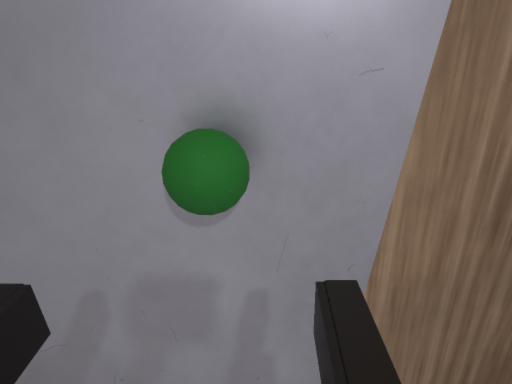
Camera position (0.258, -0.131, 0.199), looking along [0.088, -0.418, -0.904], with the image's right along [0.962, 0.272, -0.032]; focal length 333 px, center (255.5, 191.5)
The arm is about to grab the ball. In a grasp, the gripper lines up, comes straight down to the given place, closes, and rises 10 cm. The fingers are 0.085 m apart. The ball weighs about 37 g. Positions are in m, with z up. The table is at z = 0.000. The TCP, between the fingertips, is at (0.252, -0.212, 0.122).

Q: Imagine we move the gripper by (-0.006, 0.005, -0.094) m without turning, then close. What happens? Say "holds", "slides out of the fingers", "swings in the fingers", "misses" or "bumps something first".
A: holds
